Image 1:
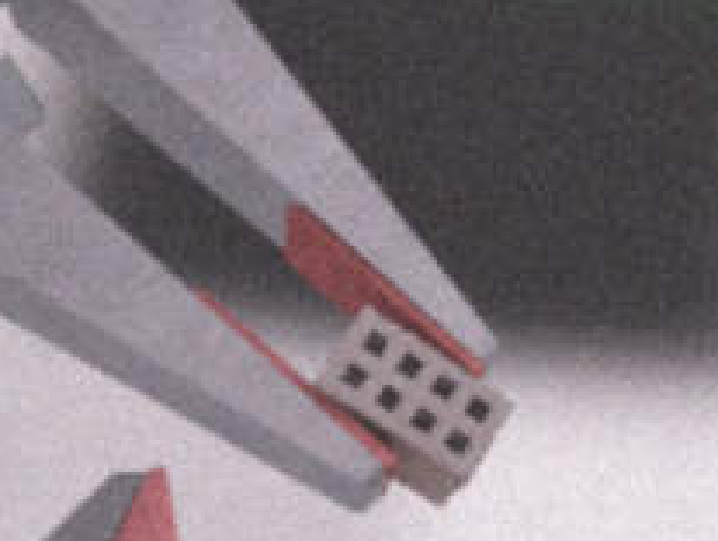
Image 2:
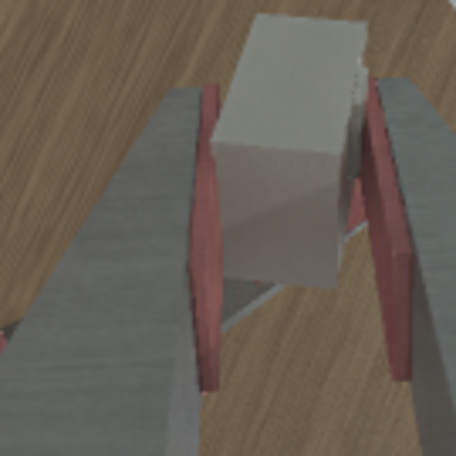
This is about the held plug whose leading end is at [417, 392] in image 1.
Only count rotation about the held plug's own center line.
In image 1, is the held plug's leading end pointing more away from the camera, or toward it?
Toward

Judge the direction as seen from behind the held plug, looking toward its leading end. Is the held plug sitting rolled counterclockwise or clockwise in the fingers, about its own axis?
Clockwise

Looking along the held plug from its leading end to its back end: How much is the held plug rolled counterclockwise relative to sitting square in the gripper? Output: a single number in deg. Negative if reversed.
11

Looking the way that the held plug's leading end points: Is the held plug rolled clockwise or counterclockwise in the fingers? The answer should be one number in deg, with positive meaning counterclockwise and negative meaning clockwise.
-11
